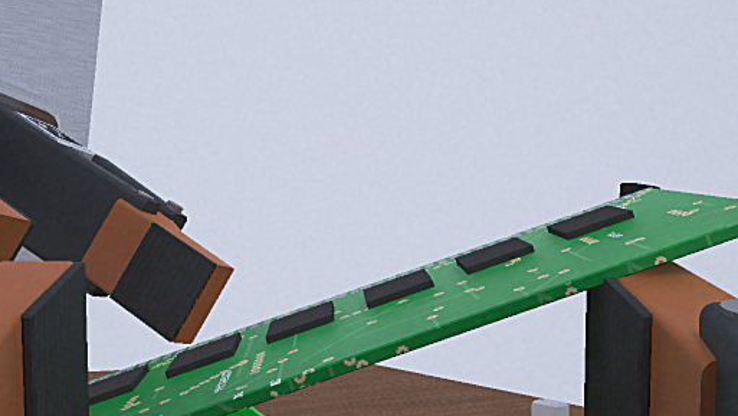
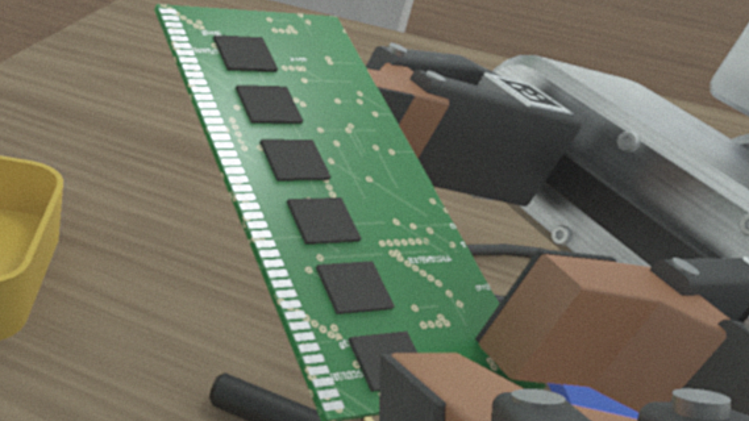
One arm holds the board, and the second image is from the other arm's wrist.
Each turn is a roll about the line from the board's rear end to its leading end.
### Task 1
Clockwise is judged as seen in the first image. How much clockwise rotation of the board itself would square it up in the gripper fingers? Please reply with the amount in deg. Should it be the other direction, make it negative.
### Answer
19

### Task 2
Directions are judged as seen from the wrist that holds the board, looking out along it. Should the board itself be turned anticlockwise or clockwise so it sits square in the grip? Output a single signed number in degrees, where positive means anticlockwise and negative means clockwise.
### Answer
-19

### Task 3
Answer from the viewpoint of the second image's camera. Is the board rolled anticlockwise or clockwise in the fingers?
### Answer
clockwise
